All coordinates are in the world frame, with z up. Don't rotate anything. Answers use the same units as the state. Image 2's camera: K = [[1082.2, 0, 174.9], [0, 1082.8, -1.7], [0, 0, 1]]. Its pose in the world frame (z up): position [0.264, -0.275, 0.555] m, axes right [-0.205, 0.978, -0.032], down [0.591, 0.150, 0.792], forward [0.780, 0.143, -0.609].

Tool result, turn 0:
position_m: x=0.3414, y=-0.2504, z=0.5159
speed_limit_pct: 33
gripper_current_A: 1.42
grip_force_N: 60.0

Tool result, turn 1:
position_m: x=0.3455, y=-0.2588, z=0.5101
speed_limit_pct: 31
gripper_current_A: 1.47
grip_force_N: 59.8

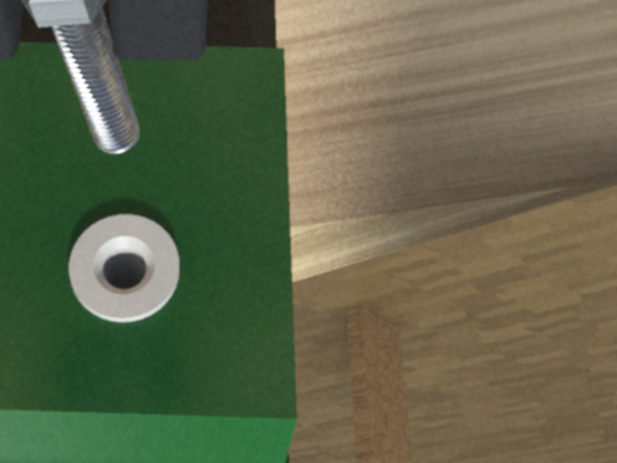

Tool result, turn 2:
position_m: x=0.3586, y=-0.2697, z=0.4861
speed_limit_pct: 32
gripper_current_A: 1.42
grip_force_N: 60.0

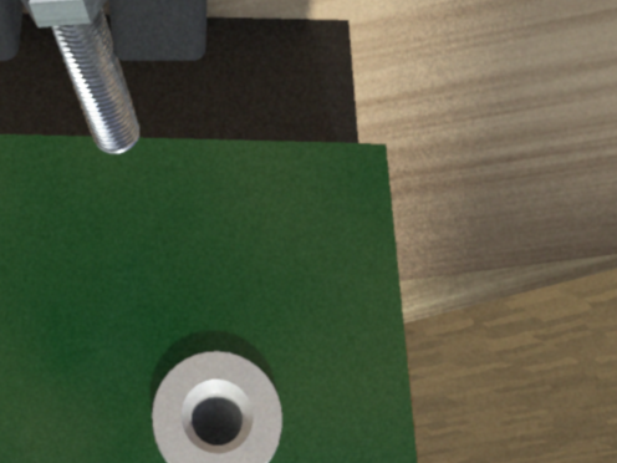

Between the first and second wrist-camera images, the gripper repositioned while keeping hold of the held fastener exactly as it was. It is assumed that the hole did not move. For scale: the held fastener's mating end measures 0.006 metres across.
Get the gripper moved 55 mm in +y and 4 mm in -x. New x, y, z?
x=0.3546, y=-0.2147, z=0.4861
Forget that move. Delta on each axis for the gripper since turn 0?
x=0.0172, y=-0.0193, z=-0.0298
